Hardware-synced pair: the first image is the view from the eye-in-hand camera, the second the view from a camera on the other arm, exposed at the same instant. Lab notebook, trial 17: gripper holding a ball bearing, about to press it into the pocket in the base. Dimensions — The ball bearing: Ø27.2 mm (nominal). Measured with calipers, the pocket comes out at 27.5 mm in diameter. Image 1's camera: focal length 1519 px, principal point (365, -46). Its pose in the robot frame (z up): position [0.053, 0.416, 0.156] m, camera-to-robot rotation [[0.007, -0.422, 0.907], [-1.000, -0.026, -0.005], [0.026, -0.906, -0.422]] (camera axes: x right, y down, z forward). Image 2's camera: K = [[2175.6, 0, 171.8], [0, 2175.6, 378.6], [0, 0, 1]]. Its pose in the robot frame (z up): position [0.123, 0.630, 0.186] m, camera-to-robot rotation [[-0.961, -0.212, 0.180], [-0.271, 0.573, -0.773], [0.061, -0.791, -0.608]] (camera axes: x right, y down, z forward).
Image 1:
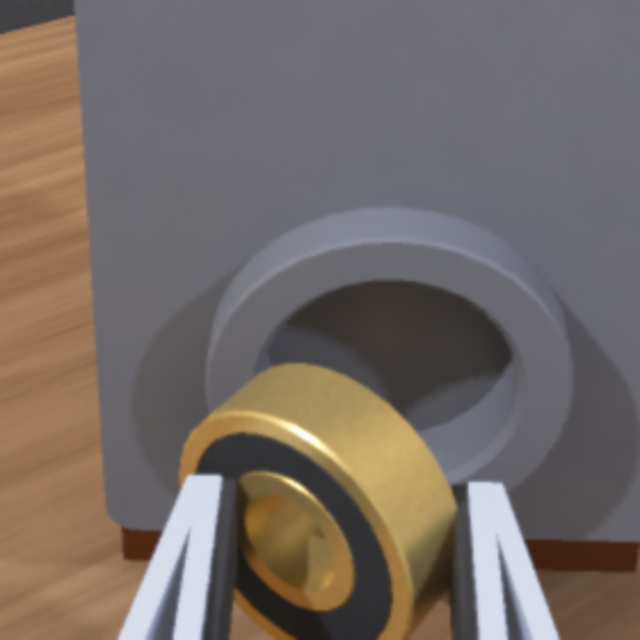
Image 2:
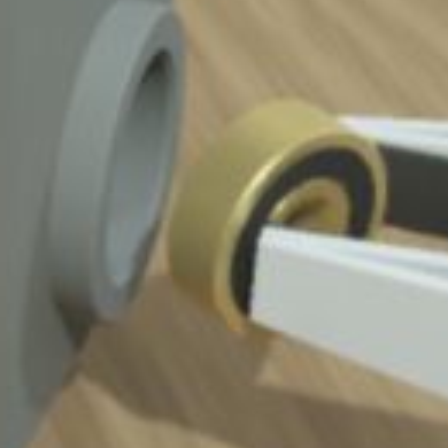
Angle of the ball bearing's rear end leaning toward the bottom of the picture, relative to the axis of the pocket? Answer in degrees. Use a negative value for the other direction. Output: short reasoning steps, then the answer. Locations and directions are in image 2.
Leading end at (254, 205)
10 mm back along its center line: (312, 242)
If it were straight, that would be at (336, 222)
The difference has a component of 24.7 px toward the bottom of the picture
At about 8.61 px/mm, that's 24.7 / 8.61 = 2.9 mm
Its rear end leans asin(2.9 / 10) = 17° that way, so its leading end points toward the top of the picture
Answer: +17

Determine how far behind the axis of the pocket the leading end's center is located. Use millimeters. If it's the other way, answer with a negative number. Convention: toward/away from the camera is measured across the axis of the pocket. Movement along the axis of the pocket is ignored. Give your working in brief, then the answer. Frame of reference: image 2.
Image 2: leading end at (254, 205), pocket at (142, 167)
Image 1: leading end at (342, 488), pocket at (389, 391)
Let g be the gap along the axis, d the offset away from image 2's camera, and s the offset downward in image 2
s ≈ 1.7 mm
In image 2 it looks 13.8 mm out along the axis: 0.98 g + 0.21 d = 13.8
In image 1 it looks -4.7 mm across the axis (right is positive): 0.82 d - 0.58 s = -4.7
Solving: g = 15.1 mm, d = -4.5 mm
Answer: -4.5

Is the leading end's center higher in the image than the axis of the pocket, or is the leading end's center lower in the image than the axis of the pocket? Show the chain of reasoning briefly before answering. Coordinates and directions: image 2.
Leading end at (254, 205), pocket at (142, 167)
Gap along the axis ≈ 15.1 mm
Pushed straight in, it lands at (132, 180)
Its miss has a component of 14.2 px toward the bottom of the picture
Scale that way ≈ 8.33 px/mm
Offset = 14.2 / 8.33 = 1.7 mm
Answer: lower

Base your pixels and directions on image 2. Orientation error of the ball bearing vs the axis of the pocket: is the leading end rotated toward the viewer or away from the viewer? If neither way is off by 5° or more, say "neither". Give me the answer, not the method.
away
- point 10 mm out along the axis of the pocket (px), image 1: (390, 459)
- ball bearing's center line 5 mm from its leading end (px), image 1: (312, 519)
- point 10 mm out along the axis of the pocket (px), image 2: (222, 184)
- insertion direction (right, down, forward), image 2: [-0.96, -0.21, 0.18]
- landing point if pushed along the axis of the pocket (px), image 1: (345, 383)

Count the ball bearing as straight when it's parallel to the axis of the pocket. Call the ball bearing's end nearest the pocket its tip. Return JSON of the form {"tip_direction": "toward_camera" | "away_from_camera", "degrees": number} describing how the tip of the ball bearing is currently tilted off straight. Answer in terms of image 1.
{"tip_direction": "away_from_camera", "degrees": 2}

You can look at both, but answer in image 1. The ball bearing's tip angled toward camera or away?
away
